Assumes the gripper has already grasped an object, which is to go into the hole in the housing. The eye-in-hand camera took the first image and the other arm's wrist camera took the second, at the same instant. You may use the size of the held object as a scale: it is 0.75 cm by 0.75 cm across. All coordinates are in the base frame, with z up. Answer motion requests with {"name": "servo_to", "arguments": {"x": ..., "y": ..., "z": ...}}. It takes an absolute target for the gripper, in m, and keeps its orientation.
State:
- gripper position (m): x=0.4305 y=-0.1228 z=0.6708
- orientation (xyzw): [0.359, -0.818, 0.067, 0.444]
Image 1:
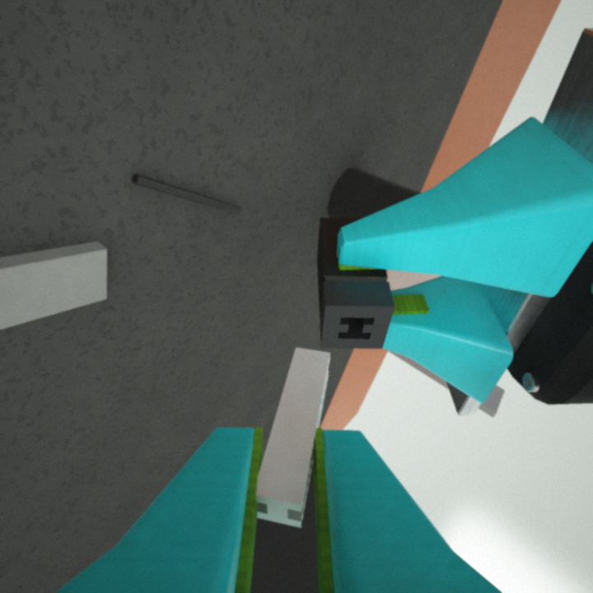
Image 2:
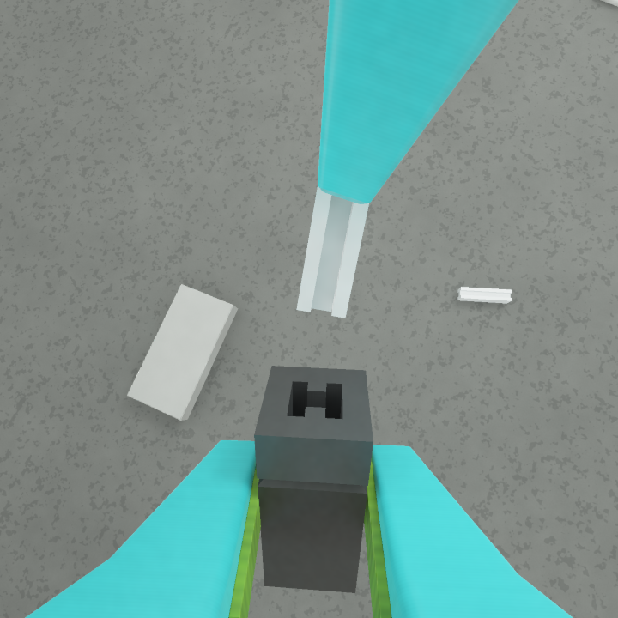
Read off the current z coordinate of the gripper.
0.6708
